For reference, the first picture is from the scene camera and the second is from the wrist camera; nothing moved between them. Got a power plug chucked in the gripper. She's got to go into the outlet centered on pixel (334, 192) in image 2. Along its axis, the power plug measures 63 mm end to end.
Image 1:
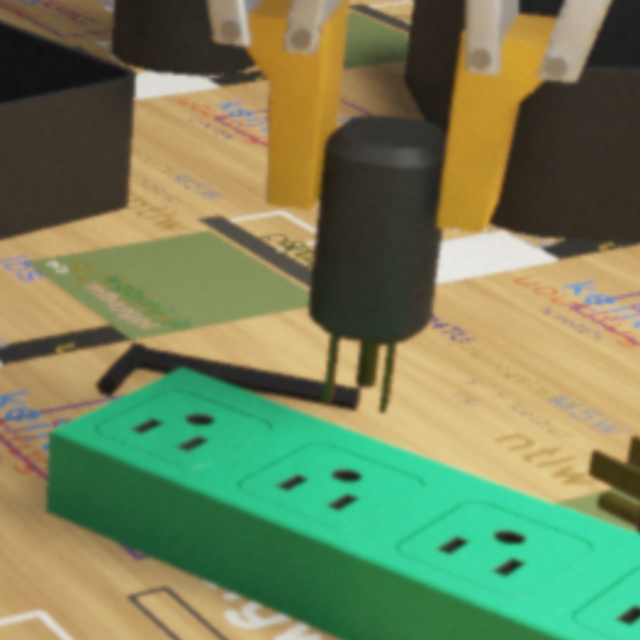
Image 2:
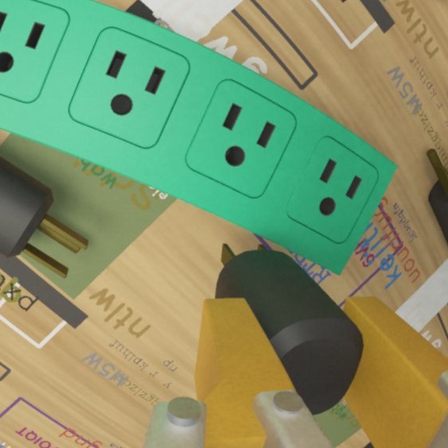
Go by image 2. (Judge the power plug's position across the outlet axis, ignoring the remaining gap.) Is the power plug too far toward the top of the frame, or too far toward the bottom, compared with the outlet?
Too far toward the bottom

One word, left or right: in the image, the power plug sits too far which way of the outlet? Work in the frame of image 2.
left

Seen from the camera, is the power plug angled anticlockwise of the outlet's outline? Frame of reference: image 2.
Yes

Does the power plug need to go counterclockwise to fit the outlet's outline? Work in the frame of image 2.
No

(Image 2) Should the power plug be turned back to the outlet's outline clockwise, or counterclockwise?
clockwise
